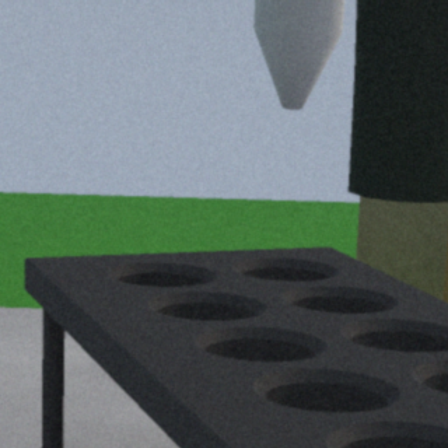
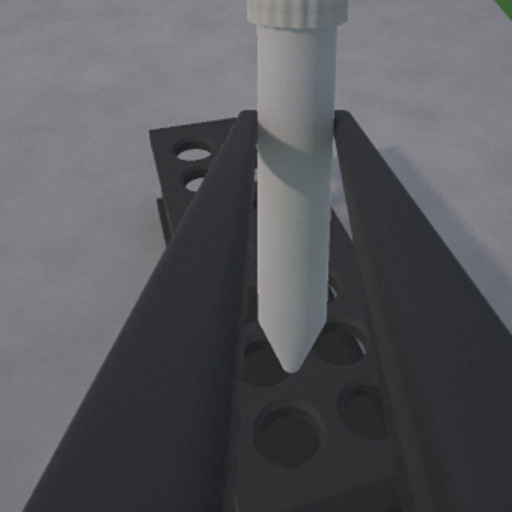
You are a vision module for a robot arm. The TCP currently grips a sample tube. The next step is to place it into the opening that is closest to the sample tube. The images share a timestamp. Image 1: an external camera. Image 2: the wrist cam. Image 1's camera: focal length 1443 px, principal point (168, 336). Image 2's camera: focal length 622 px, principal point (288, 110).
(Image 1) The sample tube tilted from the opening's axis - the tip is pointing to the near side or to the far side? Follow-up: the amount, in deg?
far side, 11°

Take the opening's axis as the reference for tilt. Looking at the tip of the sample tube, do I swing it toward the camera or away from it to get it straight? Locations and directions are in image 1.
Toward

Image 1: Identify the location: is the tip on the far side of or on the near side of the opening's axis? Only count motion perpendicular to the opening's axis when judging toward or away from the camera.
far side

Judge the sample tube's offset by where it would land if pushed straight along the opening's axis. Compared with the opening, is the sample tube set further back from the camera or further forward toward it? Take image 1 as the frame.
Further back

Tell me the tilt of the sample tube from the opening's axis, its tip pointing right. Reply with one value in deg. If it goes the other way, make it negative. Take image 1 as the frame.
-1
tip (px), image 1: (292, 106)
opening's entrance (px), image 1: (285, 269)
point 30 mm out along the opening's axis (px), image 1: (292, 133)
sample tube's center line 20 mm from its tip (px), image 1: (298, 15)
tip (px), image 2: (291, 366)
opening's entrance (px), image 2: (289, 431)
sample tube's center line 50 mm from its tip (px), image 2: (294, 207)
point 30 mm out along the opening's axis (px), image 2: (290, 368)
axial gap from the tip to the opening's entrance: 35.4 mm
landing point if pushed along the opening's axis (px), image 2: (289, 442)
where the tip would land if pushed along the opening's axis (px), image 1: (284, 265)
